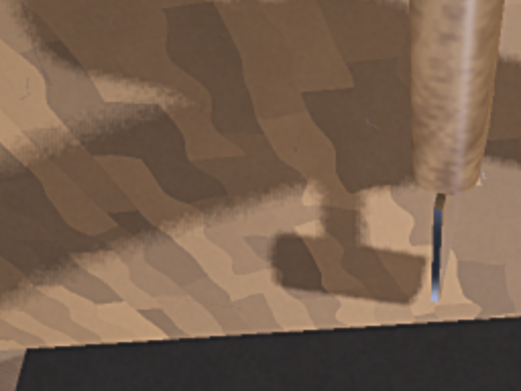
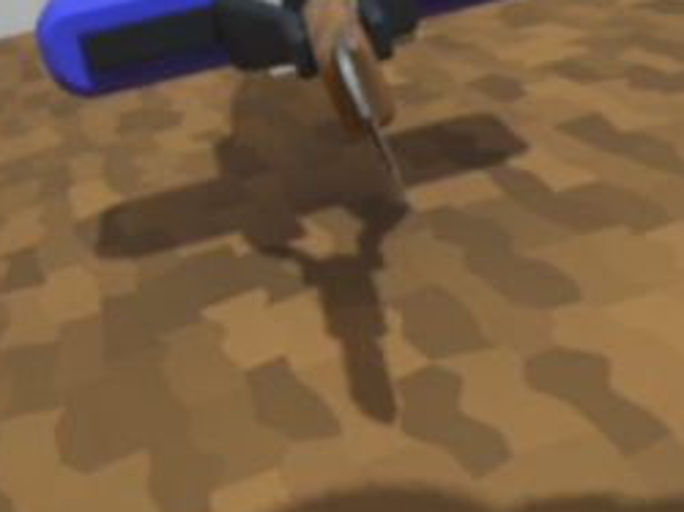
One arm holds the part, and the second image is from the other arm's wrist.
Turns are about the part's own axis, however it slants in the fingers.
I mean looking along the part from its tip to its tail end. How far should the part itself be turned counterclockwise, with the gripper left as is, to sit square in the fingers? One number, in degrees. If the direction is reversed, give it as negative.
-10
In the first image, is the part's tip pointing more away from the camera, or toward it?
Away
